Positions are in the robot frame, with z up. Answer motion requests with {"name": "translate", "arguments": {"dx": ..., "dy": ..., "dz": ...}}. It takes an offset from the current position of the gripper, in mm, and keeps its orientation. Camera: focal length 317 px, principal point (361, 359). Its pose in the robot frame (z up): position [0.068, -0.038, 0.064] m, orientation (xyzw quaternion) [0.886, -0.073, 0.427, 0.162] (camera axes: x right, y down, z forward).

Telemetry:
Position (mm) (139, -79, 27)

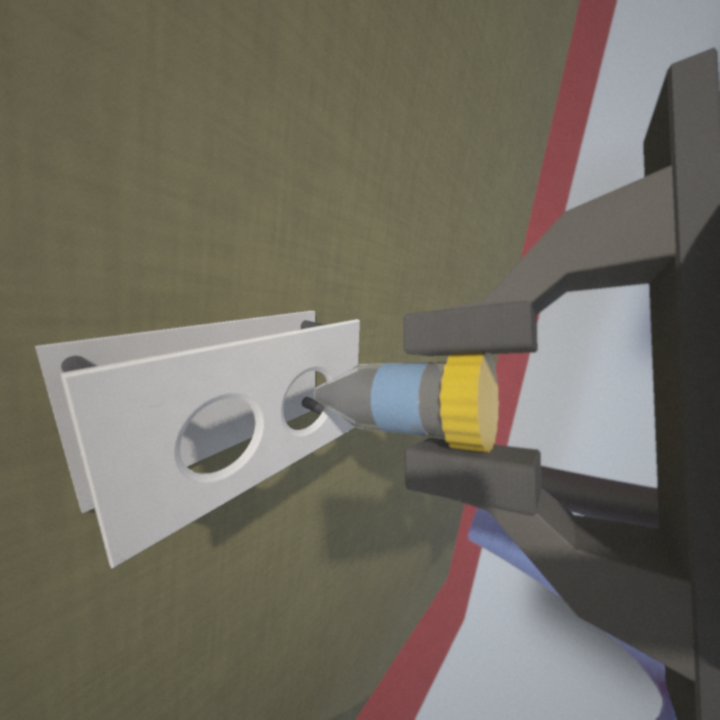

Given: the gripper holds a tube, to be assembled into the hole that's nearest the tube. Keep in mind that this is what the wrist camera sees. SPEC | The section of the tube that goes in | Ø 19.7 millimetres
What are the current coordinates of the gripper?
(139, -79, 27)
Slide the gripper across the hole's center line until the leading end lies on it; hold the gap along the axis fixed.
{"name": "translate", "arguments": {"dx": -3, "dy": -2, "dz": 0}}
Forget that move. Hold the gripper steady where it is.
{"name": "translate", "arguments": {"dx": 0, "dy": 0, "dz": 0}}
